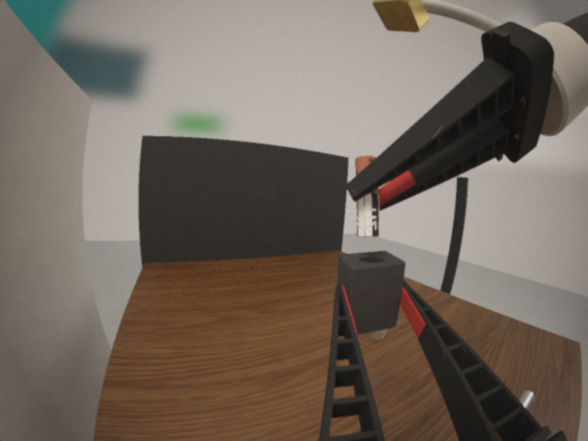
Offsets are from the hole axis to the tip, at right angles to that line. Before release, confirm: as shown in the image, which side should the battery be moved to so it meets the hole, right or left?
Right
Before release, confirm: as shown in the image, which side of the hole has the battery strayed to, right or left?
Left
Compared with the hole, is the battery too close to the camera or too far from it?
Too far
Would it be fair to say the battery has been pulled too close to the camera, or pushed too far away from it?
pushed
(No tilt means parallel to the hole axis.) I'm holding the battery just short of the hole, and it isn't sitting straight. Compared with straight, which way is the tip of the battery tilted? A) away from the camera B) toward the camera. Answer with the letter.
B
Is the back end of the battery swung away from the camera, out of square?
Yes
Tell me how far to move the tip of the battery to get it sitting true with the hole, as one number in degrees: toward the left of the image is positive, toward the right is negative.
2.0°
